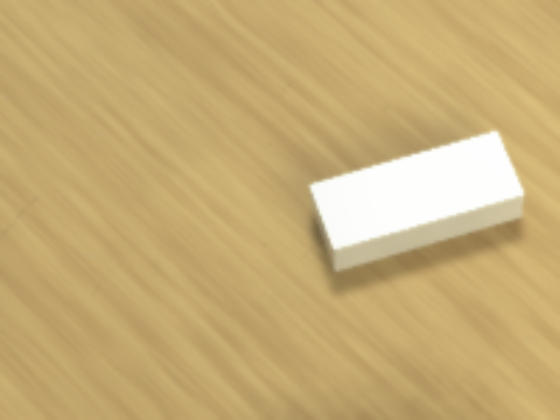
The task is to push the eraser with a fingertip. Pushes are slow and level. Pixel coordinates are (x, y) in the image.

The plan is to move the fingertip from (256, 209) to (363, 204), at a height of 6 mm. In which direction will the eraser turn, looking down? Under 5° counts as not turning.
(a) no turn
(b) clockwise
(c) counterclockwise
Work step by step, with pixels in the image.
In the image, it goes mostly right.
The center of mass is at (416, 201).
The push's line passes through the center of mass.
Pushing right, through the center of mass, slides it with almost no turn.
Answer: a
